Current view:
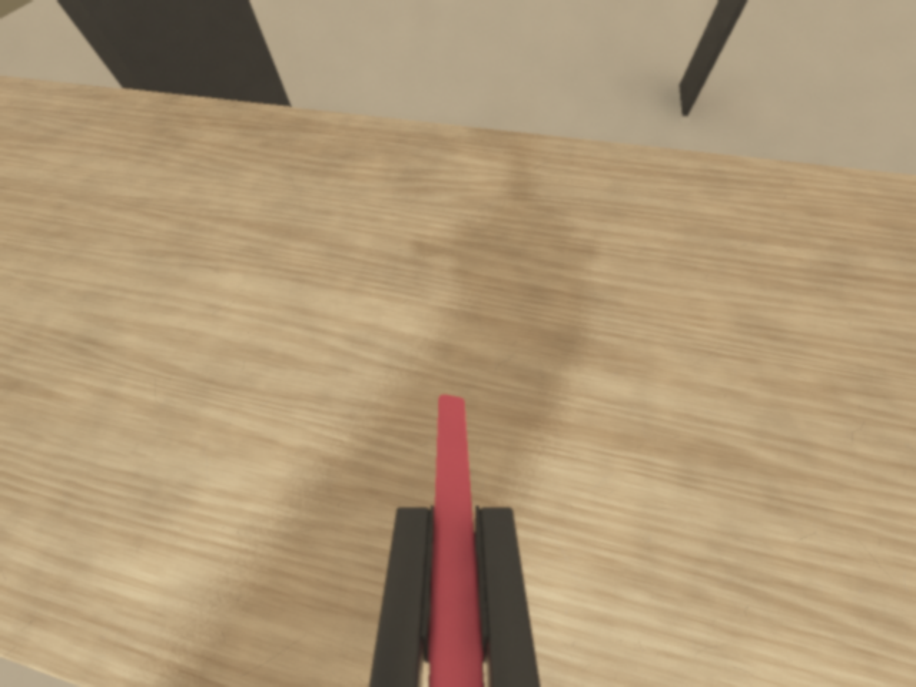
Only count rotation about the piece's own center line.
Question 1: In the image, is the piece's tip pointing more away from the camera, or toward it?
Away
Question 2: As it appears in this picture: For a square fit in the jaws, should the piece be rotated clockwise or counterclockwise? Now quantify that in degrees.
15° counterclockwise
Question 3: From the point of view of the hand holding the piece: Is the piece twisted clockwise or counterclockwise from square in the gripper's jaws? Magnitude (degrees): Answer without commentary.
15° clockwise
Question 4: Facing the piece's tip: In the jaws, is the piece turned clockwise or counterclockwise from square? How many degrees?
15° counterclockwise
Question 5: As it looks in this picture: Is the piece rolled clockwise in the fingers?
Yes
